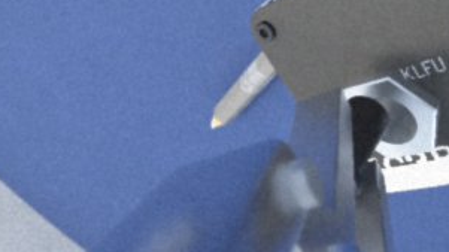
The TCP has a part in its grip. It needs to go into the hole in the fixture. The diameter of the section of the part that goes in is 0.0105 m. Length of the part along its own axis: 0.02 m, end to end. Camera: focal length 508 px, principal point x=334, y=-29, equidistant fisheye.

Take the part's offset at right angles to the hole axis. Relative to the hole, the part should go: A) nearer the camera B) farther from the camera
B

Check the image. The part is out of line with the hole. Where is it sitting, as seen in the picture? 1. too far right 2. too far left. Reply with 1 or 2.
2

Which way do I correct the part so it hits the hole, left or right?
right

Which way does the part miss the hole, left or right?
left
